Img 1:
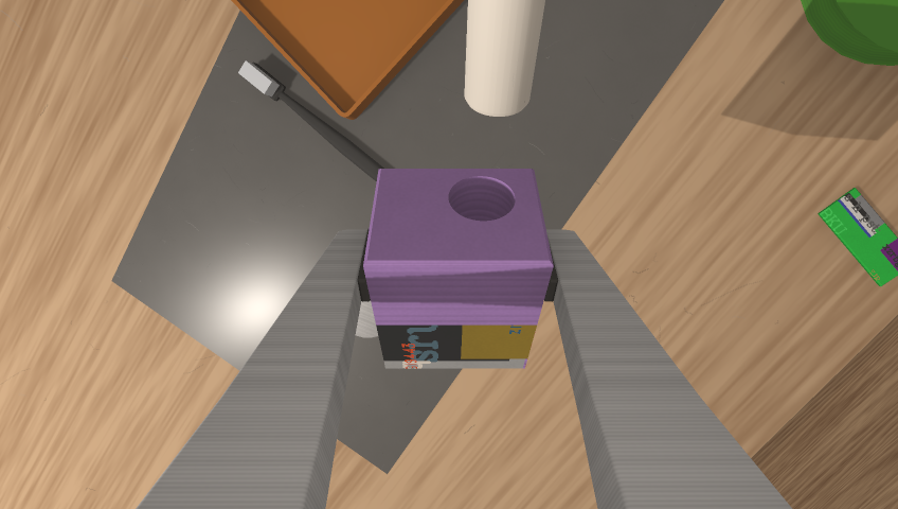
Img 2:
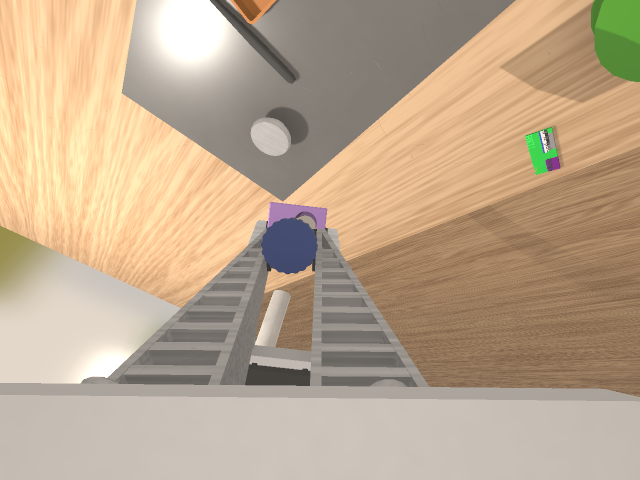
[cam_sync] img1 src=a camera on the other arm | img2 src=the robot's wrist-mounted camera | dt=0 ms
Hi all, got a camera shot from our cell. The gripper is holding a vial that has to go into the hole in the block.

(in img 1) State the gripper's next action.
Shift the vial 1 mm left. Then guide it straight in.
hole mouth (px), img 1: [481, 197]
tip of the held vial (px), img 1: [496, 100]
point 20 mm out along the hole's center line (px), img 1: [487, 122]
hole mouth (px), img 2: [305, 223]
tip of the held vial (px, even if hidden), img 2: [305, 226]
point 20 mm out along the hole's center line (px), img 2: [303, 224]
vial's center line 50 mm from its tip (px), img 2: [300, 232]
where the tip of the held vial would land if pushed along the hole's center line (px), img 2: [307, 224]
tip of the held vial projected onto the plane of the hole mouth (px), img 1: [487, 198]
